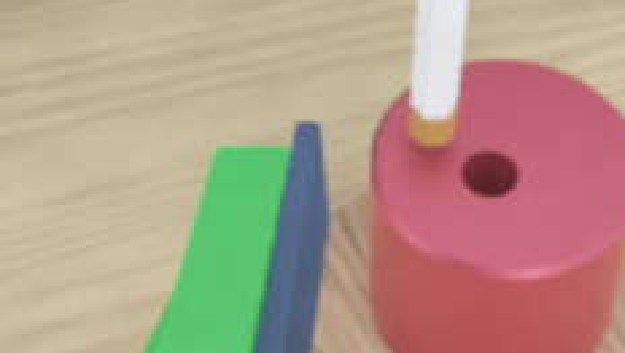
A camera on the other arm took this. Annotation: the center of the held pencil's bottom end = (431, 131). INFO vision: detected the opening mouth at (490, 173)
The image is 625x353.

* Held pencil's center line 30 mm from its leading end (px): (439, 31)
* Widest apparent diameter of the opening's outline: 59 px
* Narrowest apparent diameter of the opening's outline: 47 px
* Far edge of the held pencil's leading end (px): (432, 117)
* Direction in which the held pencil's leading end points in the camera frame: [-0.09, 0.69, 0.72]
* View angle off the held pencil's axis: 38.6 degrees
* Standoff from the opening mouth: 2 mm
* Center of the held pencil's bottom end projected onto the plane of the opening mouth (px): (431, 136)

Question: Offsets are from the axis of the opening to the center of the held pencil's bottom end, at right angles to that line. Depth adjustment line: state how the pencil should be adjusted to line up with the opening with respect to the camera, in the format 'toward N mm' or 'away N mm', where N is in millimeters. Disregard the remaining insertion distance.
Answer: toward 8 mm
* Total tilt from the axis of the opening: 0.7 degrees
